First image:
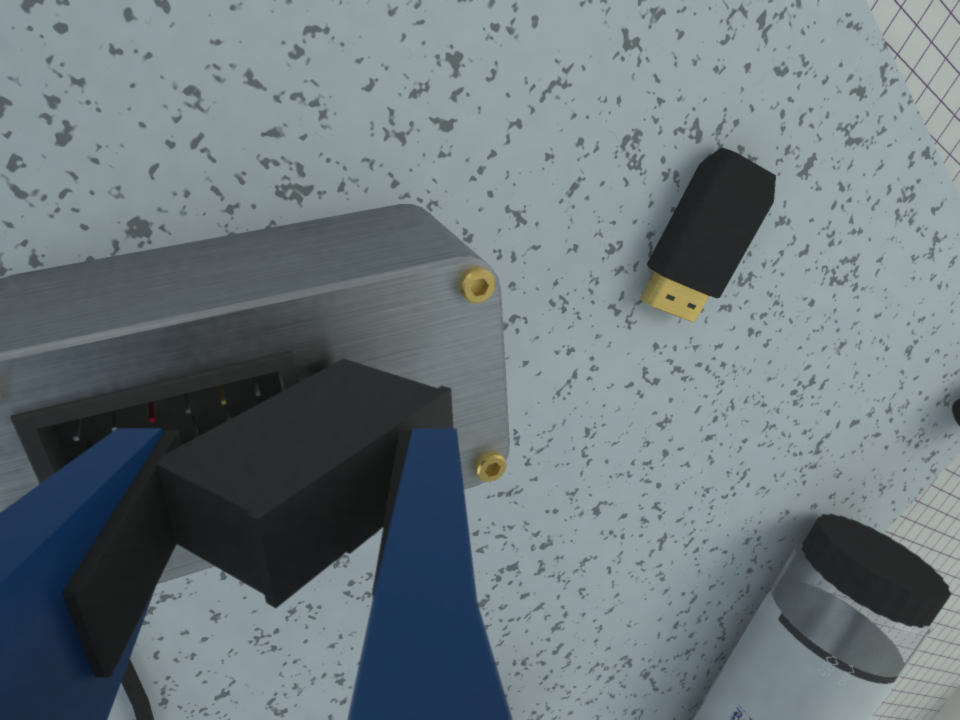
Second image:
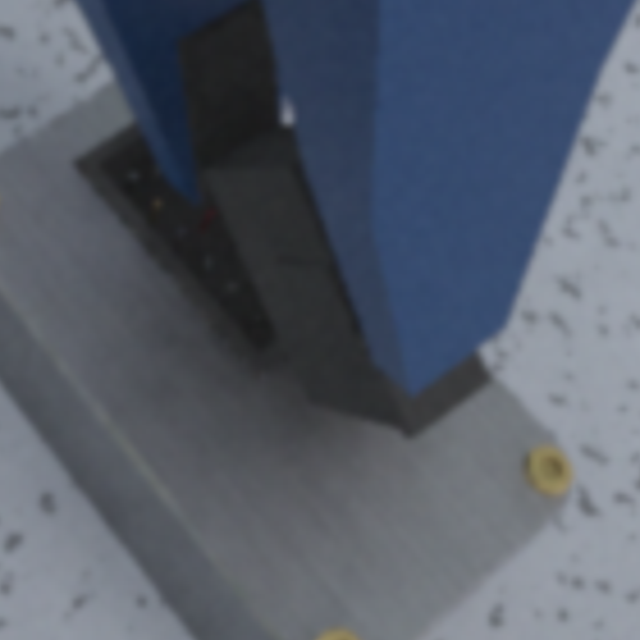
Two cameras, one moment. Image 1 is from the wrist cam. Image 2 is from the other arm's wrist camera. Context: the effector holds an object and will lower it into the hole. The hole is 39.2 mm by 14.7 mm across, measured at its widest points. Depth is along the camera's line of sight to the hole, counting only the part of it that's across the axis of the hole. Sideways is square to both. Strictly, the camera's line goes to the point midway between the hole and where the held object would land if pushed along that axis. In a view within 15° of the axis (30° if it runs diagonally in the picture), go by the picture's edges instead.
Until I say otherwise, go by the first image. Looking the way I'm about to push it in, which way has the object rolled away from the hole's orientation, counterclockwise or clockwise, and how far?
Clockwise, 3°.
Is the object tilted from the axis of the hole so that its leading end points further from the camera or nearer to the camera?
Further
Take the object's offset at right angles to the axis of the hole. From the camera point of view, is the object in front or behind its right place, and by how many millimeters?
In front, 2.3 mm
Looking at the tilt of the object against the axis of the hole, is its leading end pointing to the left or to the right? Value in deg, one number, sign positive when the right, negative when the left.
-33
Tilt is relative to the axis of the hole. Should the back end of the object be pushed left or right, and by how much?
Left, 33°
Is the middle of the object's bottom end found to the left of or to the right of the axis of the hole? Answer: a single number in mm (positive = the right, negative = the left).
+13.8
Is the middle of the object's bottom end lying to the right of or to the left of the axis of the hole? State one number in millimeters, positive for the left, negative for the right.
-13.8
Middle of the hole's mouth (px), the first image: (175, 434)
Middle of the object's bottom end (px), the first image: (264, 441)
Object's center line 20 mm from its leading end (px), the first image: (352, 479)
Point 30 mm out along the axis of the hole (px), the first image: (185, 543)
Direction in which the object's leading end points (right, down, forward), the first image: [-0.82, -0.23, 0.52]
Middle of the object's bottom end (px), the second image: (291, 262)
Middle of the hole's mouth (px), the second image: (210, 230)
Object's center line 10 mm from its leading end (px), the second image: (331, 268)
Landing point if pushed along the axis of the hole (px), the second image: (275, 293)
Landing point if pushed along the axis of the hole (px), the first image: (255, 407)
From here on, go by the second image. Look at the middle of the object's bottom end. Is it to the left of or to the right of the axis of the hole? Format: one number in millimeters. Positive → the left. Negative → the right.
-13.1
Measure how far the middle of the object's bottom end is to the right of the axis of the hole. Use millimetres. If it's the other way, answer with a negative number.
+13.1
